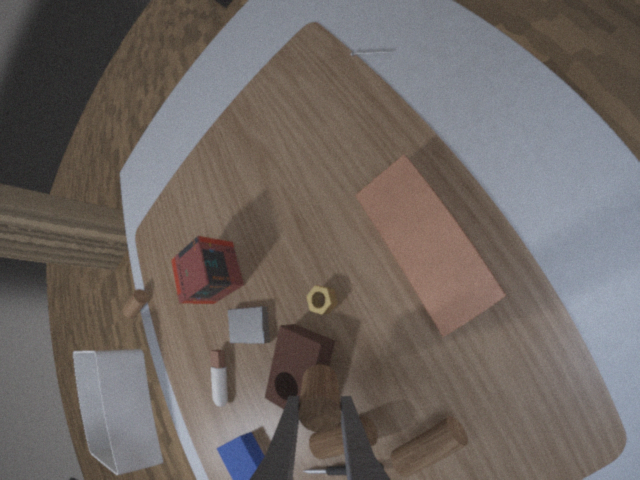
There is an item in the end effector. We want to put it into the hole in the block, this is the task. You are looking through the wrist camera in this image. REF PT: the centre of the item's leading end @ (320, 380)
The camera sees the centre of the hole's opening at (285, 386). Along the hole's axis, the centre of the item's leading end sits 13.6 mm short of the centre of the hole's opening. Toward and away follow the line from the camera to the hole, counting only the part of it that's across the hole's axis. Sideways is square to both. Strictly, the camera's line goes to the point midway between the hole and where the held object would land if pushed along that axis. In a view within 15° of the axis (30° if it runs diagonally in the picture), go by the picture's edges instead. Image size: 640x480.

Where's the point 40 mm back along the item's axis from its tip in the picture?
(320, 409)

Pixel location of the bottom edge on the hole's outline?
(291, 400)

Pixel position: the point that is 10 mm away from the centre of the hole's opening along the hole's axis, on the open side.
(277, 389)

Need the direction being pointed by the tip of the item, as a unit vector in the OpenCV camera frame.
[0.00, 0.00, 1.00]

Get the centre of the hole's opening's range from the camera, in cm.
26.0 cm

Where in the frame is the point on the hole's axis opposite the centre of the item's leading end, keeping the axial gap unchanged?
(274, 390)

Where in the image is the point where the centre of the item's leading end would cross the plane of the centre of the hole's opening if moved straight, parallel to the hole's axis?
(330, 376)

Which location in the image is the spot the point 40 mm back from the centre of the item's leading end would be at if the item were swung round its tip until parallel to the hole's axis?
(280, 394)

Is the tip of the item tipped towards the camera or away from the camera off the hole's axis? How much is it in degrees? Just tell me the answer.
Away, 28°

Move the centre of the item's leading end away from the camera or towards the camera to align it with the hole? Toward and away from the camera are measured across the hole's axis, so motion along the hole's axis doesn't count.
Away

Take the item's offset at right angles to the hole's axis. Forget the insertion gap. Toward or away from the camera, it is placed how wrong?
Too much toward the camera

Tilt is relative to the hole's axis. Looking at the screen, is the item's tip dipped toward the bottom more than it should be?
No

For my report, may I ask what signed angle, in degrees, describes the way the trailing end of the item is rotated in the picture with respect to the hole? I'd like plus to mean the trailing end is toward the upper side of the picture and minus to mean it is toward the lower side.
-22°

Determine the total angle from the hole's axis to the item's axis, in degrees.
35°
